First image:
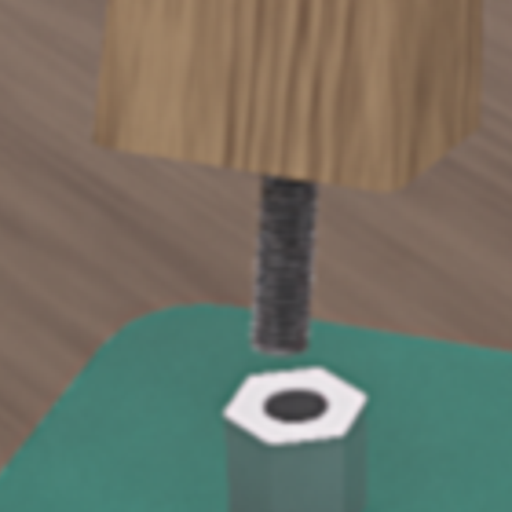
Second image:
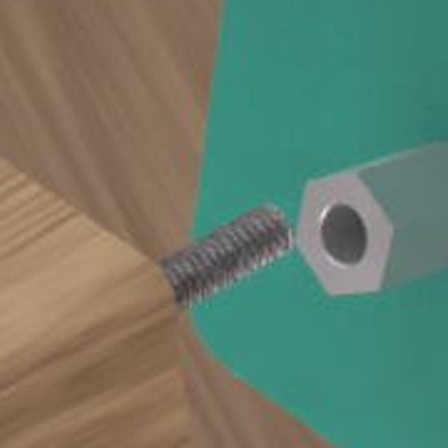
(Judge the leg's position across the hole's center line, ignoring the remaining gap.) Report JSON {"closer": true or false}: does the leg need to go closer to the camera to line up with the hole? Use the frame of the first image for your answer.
{"closer": false}

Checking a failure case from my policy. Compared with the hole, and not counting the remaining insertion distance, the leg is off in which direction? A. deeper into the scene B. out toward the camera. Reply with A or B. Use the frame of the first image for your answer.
B

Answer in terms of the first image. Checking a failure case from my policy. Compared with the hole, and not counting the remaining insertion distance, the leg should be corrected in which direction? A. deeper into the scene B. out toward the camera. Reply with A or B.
A

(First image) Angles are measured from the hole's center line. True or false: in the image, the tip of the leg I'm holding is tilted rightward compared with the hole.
False

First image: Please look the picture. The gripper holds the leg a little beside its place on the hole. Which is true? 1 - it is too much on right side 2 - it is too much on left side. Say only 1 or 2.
2

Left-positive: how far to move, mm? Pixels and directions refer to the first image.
-1.4 mm

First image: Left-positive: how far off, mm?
1.4 mm

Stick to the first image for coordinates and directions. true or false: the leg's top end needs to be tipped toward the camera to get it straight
true

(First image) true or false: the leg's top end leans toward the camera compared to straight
false

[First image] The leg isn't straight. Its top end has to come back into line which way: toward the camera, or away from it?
toward
